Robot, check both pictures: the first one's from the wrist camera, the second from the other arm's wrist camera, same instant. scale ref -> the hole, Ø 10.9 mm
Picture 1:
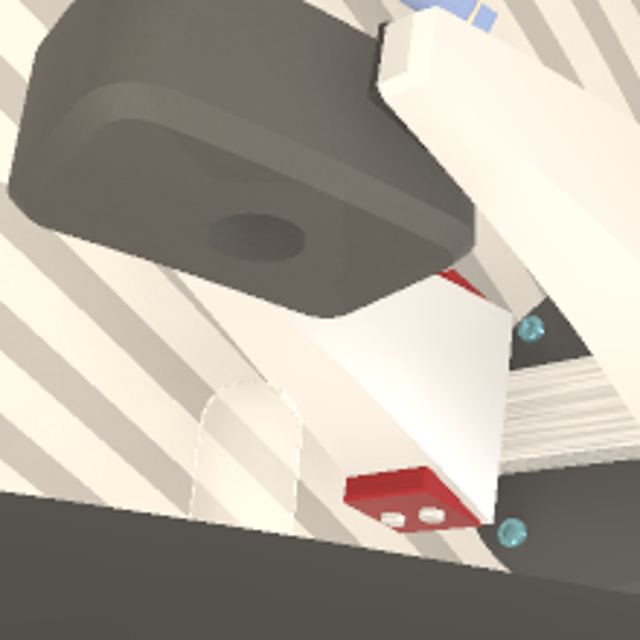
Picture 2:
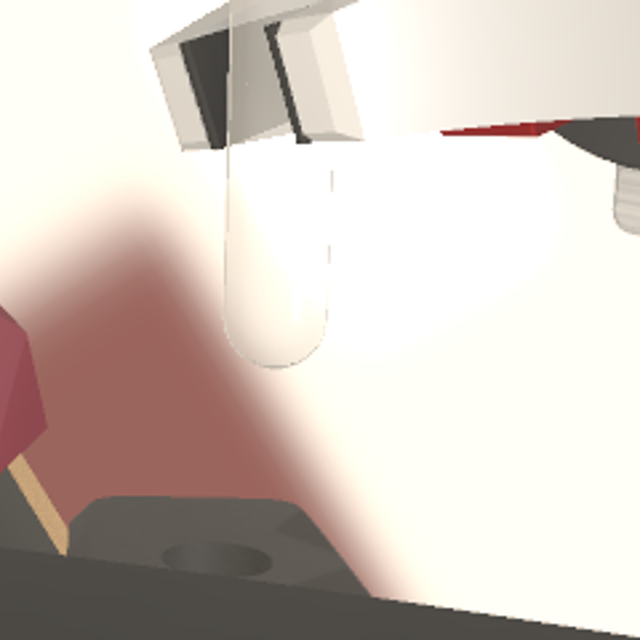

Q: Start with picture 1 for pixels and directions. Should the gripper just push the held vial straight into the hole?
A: Not yet. Shift the held vial 1.1 mm left and 4.6 mm away from the camera. Then push it straight in.

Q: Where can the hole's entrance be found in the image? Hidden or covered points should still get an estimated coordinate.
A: [256, 239]

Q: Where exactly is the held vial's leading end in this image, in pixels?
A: [255, 383]

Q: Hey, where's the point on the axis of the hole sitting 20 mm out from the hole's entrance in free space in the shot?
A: [242, 412]

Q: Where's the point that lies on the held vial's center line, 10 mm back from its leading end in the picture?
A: [245, 483]

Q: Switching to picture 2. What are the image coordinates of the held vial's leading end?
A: [273, 367]

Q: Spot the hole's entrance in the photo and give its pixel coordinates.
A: [216, 558]

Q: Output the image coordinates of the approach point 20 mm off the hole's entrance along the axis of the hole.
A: [229, 351]

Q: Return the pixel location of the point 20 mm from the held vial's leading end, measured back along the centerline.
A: [280, 155]

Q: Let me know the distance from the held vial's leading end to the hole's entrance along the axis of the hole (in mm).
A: 18.5

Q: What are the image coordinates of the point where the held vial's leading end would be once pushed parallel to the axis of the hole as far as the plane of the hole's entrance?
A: [259, 554]

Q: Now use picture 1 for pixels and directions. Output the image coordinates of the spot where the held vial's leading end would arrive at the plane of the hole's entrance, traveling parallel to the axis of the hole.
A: [267, 218]

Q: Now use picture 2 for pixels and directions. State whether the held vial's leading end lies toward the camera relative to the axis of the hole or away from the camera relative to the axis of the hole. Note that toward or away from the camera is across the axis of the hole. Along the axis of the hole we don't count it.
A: Away

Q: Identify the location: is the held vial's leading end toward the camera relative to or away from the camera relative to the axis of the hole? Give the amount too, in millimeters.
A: 2.3 mm away

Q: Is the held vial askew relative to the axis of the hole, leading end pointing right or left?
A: Right

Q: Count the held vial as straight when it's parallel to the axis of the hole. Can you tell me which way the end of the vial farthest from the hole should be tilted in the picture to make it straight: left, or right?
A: Right
